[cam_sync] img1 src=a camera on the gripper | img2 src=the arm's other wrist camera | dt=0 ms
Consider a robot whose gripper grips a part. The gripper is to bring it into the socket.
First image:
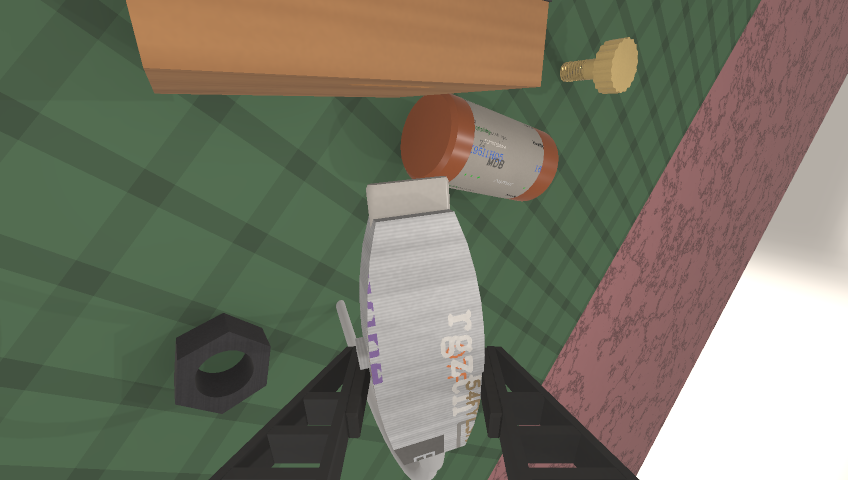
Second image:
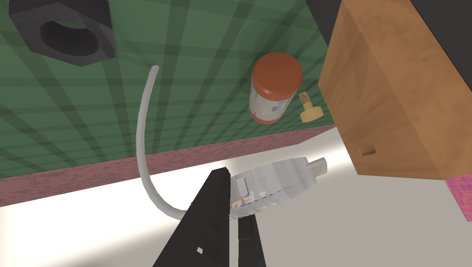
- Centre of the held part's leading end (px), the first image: [407, 180]
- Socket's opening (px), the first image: [394, 86]
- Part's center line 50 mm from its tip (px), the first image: [426, 402]
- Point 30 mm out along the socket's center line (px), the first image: [400, 250]
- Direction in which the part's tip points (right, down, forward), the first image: [-0.07, -0.96, -0.29]
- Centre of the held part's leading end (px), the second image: [325, 165]
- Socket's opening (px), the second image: [366, 150]
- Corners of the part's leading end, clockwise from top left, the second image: [323, 156], [327, 162], [327, 173], [324, 167]
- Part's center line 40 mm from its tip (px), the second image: [239, 198]
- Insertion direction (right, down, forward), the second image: [0.92, -0.33, -0.21]
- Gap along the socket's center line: 16.0 mm
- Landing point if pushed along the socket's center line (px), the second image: [366, 153]
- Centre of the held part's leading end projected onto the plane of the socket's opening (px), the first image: [405, 85]

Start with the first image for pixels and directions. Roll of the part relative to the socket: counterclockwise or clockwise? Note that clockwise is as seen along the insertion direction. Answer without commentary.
Counterclockwise

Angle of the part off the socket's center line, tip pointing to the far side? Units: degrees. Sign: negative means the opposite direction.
3.6

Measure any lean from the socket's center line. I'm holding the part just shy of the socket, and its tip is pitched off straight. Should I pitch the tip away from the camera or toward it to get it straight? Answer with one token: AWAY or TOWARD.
TOWARD

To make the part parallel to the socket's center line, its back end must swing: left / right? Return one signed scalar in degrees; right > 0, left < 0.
-3.4

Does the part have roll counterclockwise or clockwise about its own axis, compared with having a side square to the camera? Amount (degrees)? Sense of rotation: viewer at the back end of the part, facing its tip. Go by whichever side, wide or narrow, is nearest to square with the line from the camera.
Clockwise, 13.7°

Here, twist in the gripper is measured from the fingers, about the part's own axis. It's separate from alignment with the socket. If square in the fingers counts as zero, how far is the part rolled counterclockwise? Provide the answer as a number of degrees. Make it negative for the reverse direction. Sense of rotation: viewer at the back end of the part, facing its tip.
-16.8
